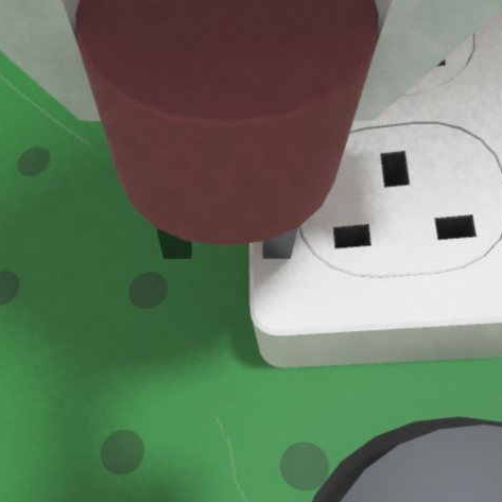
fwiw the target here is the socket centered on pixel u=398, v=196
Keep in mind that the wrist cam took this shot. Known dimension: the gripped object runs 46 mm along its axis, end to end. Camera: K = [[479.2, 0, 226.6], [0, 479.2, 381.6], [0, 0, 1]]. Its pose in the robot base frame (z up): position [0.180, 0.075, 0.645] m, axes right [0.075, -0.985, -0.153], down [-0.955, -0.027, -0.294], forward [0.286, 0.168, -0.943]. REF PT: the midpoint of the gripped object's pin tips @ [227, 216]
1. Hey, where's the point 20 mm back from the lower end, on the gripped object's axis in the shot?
[227, 149]

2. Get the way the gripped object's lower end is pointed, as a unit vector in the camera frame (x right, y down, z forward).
[0.00, 0.30, 0.95]

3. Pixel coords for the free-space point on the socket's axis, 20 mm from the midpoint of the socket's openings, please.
[417, 125]

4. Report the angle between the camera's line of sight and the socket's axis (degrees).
39

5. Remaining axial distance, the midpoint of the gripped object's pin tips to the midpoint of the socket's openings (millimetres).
4 mm

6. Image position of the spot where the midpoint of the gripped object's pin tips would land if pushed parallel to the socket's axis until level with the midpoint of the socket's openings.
[229, 225]

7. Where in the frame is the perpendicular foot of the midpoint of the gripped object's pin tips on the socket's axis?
[401, 185]

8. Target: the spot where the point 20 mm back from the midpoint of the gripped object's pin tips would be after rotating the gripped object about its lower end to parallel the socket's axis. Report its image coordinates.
[211, 151]

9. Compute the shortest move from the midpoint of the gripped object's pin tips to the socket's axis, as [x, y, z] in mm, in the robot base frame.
[6.6, -38.5, 0.0]

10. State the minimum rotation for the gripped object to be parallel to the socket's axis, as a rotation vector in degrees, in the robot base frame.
[-9, -1, 0]

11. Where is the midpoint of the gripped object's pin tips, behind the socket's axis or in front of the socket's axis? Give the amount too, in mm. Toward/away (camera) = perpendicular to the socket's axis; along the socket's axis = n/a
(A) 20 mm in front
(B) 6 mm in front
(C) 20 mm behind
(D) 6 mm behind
B

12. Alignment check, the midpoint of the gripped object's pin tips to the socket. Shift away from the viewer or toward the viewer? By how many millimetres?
6 mm away

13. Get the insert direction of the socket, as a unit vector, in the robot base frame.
[0.00, 0.00, -1.00]

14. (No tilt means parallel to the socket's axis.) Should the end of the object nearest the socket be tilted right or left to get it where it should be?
right

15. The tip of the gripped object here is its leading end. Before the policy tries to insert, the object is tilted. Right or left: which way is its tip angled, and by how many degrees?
Left, 9 degrees

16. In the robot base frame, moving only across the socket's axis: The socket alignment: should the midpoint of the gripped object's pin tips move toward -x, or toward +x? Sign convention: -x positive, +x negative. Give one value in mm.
-7

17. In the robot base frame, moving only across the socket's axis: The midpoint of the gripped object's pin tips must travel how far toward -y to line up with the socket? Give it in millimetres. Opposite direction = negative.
38

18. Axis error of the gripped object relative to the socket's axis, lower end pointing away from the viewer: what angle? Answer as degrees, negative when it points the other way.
-1

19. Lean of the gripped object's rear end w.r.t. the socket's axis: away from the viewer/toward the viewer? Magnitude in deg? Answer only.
1° away
